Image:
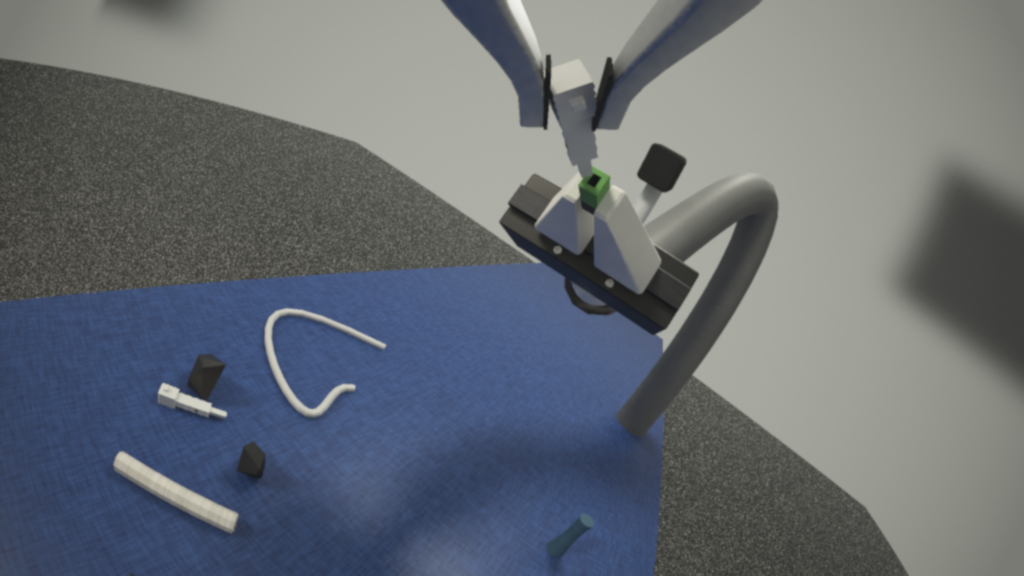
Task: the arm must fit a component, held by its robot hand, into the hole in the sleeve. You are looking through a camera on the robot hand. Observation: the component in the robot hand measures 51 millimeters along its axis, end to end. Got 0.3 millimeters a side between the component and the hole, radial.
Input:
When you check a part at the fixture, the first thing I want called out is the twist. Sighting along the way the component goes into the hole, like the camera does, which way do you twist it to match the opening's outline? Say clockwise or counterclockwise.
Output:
counterclockwise
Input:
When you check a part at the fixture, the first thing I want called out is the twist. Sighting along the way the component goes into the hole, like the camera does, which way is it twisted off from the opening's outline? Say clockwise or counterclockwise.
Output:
clockwise
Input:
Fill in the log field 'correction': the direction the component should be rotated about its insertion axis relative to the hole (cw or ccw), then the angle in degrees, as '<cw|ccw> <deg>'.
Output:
ccw 37
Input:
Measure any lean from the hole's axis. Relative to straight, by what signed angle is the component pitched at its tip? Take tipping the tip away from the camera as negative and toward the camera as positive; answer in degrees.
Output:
+3°
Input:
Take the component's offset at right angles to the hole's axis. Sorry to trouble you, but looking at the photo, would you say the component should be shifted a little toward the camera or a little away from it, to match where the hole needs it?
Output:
toward
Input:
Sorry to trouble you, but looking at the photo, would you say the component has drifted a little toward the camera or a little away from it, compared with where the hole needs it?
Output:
away
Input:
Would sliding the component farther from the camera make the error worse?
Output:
Yes
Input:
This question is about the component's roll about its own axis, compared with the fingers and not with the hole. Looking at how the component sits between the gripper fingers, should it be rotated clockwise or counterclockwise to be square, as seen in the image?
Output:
Clockwise
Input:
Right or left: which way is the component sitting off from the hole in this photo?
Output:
left
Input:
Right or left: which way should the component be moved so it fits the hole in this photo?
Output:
right
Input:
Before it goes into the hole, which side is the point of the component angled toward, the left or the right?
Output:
It's angled toward the right.
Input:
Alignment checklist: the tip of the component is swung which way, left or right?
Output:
right
